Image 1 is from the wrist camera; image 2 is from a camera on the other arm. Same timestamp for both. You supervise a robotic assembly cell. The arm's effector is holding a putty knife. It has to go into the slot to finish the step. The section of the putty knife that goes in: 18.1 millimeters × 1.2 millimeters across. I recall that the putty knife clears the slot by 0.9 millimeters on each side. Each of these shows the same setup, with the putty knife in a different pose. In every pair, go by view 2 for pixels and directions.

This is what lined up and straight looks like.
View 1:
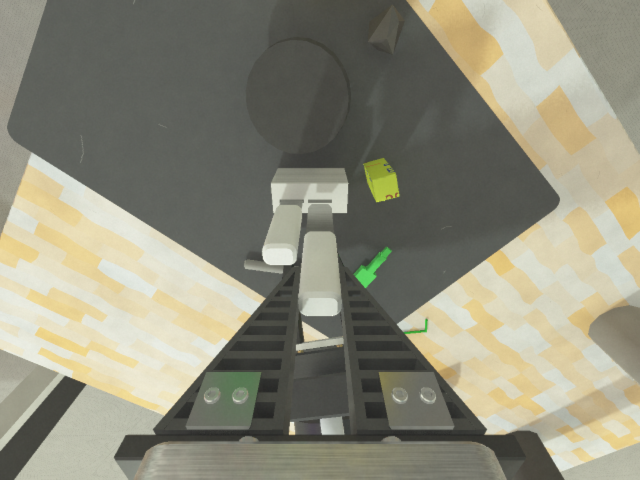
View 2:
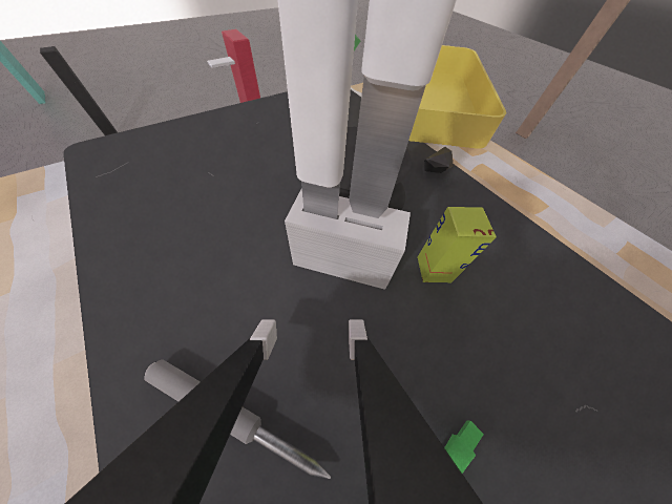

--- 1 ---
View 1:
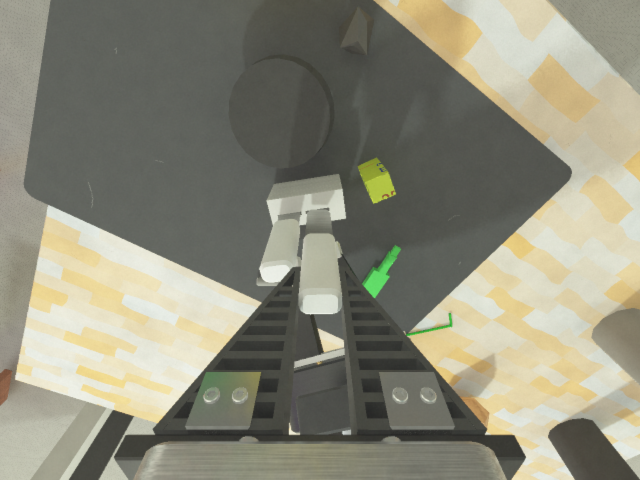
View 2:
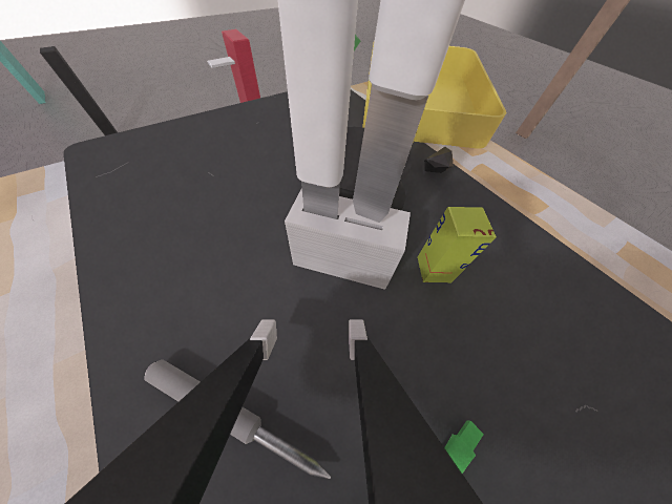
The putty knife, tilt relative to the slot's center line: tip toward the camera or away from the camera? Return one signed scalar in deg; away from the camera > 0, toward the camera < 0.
-2

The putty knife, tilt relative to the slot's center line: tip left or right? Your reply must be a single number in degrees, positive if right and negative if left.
-1

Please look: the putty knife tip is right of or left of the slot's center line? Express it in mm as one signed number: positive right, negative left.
1.3

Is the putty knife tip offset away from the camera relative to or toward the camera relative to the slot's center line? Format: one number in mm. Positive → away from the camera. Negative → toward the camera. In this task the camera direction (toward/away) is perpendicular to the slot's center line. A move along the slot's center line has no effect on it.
1.7

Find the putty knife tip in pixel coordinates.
(367, 218)

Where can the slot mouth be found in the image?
(363, 223)

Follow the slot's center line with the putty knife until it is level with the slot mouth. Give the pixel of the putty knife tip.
(366, 221)

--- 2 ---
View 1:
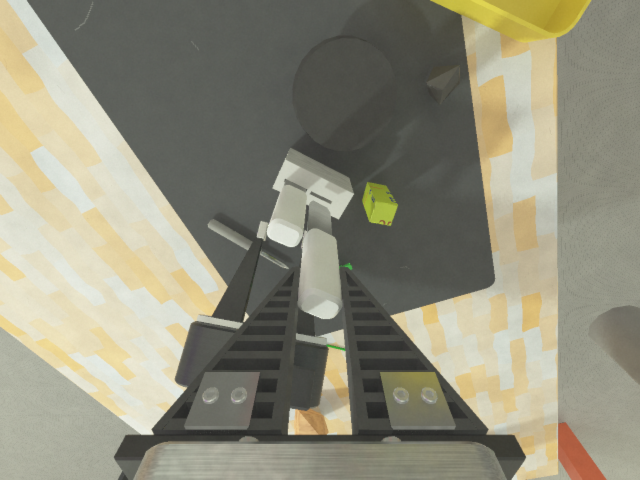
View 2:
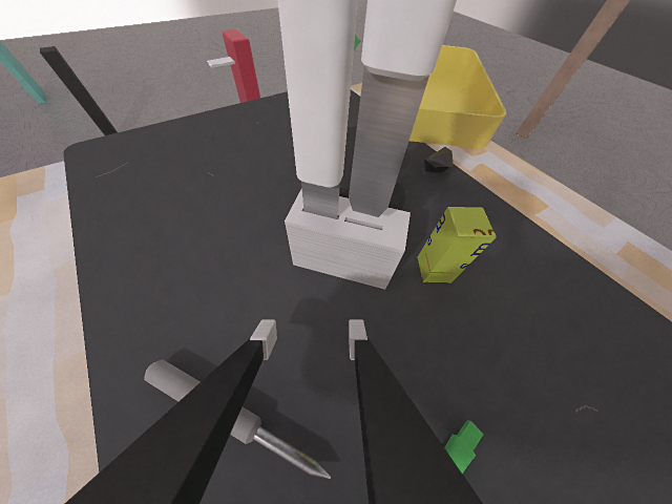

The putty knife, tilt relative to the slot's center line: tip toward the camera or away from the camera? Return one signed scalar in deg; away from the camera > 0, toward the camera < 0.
0

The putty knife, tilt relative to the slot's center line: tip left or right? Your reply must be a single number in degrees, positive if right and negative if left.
0

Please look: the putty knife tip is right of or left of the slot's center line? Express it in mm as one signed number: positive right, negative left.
-0.1

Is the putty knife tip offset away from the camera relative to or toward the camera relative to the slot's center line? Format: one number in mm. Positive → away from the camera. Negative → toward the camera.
-2.0

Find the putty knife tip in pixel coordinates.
(365, 213)

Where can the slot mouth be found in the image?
(363, 223)

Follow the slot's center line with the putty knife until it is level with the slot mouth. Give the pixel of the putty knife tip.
(362, 226)

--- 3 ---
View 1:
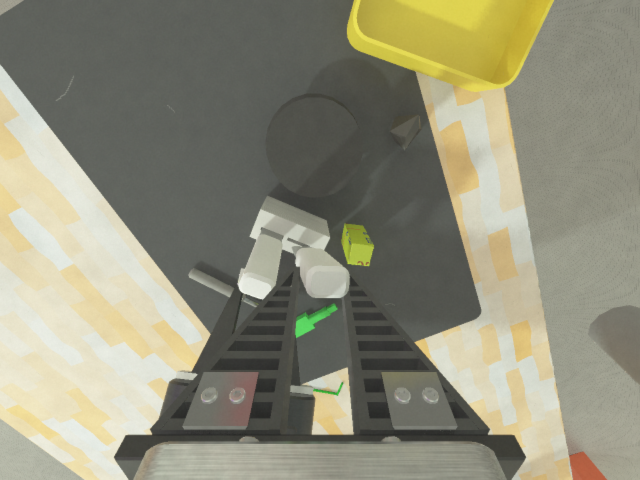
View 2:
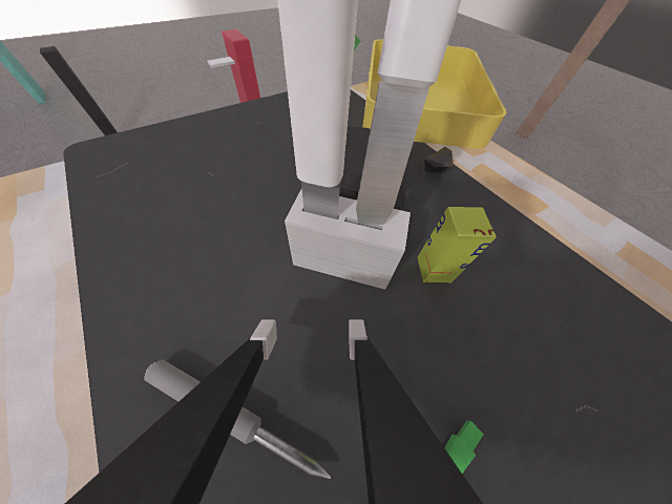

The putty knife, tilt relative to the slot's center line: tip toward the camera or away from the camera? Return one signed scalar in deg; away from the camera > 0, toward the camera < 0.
-18

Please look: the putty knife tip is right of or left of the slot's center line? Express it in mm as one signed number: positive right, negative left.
3.5

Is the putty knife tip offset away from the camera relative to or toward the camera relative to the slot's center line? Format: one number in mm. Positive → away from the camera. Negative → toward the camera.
-1.0

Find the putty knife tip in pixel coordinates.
(370, 223)

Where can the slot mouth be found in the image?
(363, 223)

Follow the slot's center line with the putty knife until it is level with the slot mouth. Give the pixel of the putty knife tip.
(370, 226)
